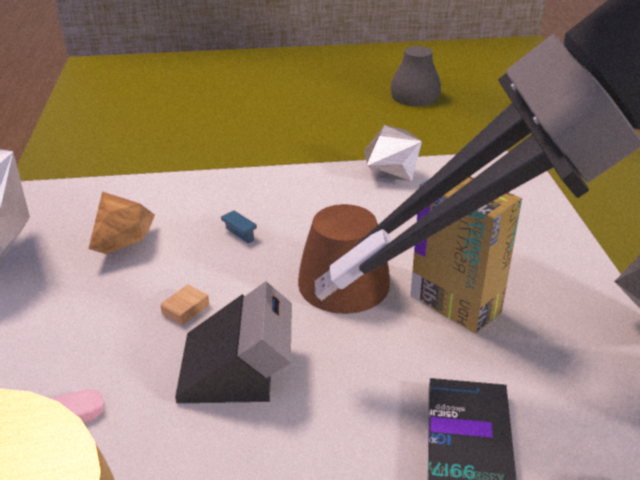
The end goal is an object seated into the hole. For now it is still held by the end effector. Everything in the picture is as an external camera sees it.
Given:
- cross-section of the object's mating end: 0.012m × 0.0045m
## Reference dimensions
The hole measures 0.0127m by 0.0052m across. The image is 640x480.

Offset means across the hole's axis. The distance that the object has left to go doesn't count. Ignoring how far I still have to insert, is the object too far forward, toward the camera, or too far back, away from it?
It's too far forward.

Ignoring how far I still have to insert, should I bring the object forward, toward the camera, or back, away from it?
I should bring it back.

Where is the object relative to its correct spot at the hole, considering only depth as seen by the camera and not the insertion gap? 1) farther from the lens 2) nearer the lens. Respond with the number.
2

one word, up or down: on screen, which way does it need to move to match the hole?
up

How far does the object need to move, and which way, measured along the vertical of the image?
6.1 mm toward the top

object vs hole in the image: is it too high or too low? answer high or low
low

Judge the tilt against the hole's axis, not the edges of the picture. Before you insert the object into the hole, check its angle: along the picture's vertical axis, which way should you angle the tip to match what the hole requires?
Up
